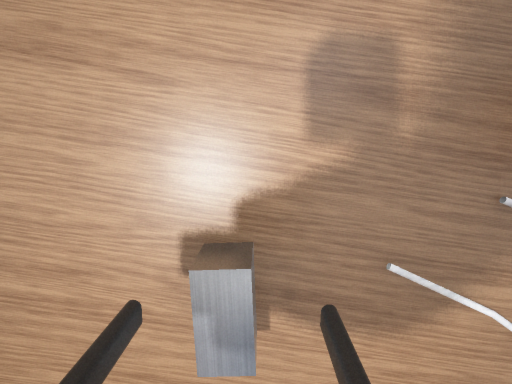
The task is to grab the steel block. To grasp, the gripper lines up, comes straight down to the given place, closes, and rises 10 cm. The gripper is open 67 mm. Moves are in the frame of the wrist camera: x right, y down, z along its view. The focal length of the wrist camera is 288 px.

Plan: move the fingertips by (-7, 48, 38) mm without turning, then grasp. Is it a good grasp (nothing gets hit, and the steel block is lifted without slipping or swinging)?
No

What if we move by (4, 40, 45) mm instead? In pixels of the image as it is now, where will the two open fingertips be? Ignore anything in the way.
(182, 351) and (307, 354)

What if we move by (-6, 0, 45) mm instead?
(164, 277) and (289, 280)

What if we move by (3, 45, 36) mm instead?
(177, 371) and (310, 375)

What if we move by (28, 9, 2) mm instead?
(217, 333) and (392, 338)
